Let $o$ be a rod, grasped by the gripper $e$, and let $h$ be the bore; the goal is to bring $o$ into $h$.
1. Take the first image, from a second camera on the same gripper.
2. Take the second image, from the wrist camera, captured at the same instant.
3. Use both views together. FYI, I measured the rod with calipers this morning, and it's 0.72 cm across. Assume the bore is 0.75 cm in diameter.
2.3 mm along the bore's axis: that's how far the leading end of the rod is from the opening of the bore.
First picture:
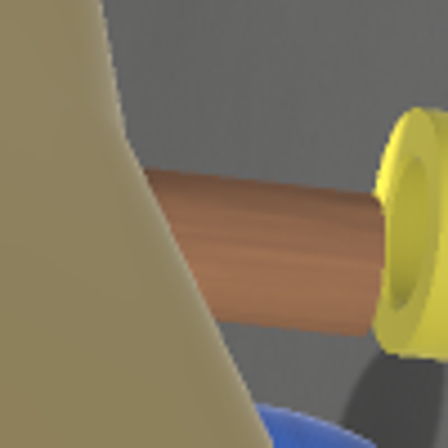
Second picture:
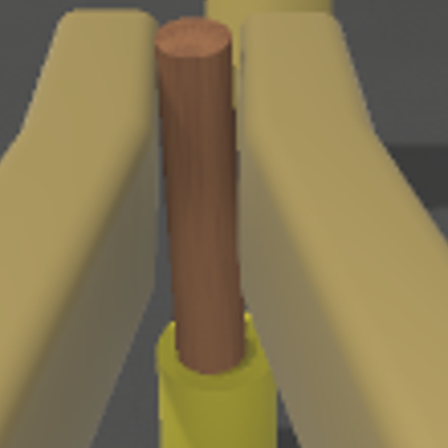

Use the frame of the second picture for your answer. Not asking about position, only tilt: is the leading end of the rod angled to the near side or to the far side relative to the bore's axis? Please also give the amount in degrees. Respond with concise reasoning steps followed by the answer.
If it were straight, the rod would be seen about 48° from end-on
It's seen about 49° from end-on
Its back end leans 49 - 48 = 1° to the far side, so its leading end points to the near side
So: 1° to the near side
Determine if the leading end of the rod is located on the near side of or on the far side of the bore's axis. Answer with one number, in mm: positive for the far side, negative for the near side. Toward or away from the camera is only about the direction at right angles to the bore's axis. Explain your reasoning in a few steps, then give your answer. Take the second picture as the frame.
The second picture: leading end at (211, 350), bore at (217, 348)
The first picture: leading end at (367, 265), bore at (403, 230)
Let g be the gap along the axis, d the offset away from the second picture's camera, and s the offset to the right in the second picture
s ≈ -0.6 mm
In the second picture it looks -0.2 mm out along the axis: 0.74 g + 0.67 d = -0.2
In the first picture it looks 1.6 mm out along the axis: 0.96 g + 0.24 d - 0.15 s = 1.6
Solving: g = 2.3 mm, d = -2.8 mm
So: -2.8
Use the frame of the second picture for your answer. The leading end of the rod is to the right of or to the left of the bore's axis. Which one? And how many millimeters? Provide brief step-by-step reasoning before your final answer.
Leading end at (211, 350), bore at (217, 348)
Gap along the axis ≈ 2.3 mm
Pushed straight in, it lands at (211, 367)
Its miss has a component of 5.7 px left
Scale that way ≈ 9.67 px/mm
Offset = 5.7 / 9.67 = 0.6 mm
So: 0.6 mm left
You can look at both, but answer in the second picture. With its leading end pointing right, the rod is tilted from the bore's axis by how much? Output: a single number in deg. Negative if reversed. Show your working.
Leading end at (211, 350)
30 mm back along its center line: (196, 104)
If it were straight, that would be at (205, 109)
The difference has a component of 8.4 px left
At about 10.58 px/mm, that's 8.4 / 10.58 = 0.8 mm
Its back end leans asin(0.8 / 30) = 2° that way, so its leading end points right
So: +2
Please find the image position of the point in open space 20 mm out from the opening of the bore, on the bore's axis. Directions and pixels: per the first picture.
(20, 184)
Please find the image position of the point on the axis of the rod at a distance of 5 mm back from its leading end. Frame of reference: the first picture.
(270, 254)
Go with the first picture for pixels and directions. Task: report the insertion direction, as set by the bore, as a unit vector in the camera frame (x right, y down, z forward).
[0.98, 0.13, 0.15]
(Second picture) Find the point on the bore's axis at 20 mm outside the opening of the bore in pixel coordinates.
(213, 195)
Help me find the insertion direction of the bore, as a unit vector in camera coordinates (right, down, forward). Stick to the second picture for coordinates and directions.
[0.01, 0.87, 0.49]
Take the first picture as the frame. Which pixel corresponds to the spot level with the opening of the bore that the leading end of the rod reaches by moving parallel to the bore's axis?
(411, 270)
